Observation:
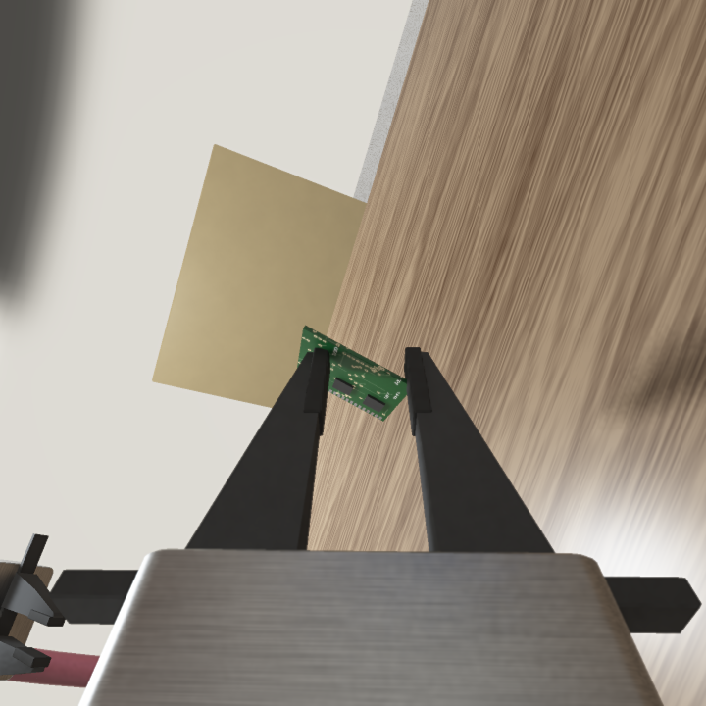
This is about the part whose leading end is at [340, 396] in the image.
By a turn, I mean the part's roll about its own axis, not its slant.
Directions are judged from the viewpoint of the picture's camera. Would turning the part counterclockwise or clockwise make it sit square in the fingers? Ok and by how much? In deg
Counterclockwise, 26 deg
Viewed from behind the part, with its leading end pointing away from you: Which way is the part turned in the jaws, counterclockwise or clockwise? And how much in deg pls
Clockwise, 26 deg
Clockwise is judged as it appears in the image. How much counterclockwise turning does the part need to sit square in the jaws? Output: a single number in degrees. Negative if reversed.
26
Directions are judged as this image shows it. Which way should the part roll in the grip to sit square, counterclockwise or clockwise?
Counterclockwise
